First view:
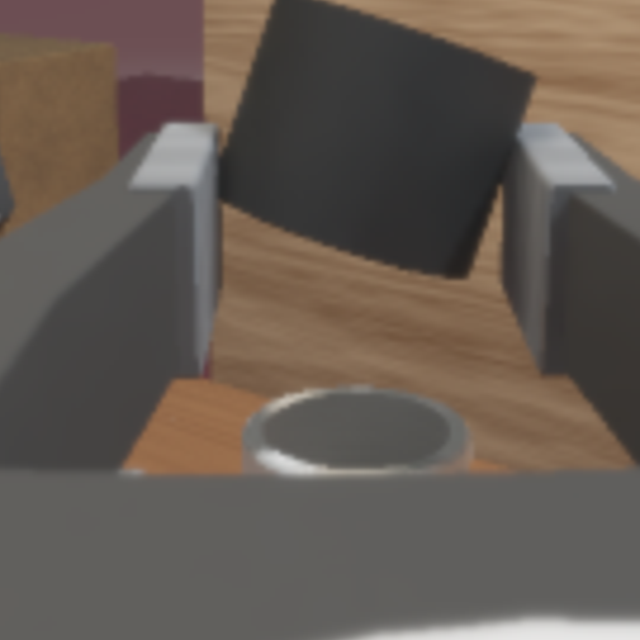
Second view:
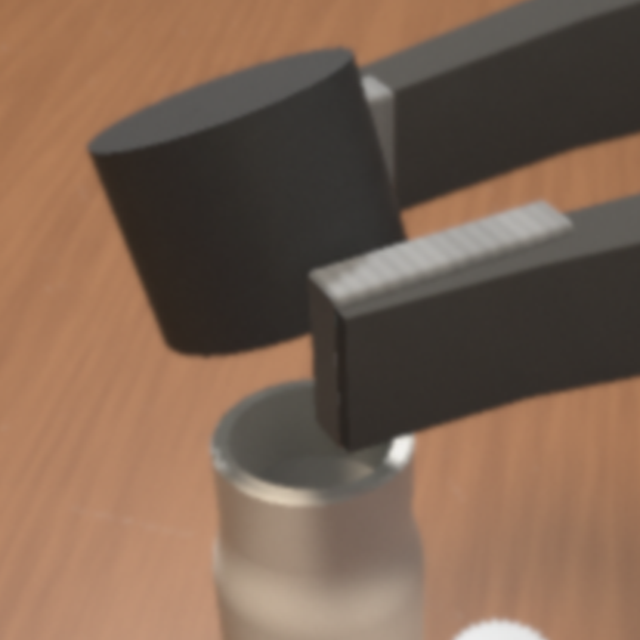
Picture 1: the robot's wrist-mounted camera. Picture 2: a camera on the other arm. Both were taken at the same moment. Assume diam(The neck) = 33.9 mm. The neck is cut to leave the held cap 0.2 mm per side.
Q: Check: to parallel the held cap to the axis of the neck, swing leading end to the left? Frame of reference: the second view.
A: yes
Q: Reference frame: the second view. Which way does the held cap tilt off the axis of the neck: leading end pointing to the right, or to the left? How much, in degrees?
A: right, 15 degrees
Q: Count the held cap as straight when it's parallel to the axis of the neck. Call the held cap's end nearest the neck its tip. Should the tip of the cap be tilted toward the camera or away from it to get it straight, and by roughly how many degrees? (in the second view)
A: Away from the camera, 14°
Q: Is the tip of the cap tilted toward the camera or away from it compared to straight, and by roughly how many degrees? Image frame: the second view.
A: Toward the camera, 14°
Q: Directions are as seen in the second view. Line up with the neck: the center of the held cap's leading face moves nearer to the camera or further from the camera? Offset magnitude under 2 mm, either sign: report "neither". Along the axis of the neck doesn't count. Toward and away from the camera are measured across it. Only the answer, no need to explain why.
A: further
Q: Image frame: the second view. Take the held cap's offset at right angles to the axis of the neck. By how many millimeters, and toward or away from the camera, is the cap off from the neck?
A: 3.8 mm toward the camera.
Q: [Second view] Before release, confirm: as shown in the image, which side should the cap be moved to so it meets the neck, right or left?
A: Right
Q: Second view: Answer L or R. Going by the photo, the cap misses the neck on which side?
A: L
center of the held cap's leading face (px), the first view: (339, 232)
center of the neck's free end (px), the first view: (356, 428)
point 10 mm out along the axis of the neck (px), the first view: (356, 365)
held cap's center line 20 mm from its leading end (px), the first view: (384, 100)
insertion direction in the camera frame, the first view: [0.00, 0.97, 0.23]
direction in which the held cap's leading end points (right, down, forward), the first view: [-0.32, 0.94, 0.08]
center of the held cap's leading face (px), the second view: (287, 298)
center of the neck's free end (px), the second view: (311, 435)
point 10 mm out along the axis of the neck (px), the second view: (308, 386)
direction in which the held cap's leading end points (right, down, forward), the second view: [0.31, 0.83, 0.46]
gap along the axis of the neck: 28.9 mm
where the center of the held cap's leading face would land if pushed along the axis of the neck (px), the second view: (297, 451)
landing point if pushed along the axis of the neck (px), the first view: (339, 418)
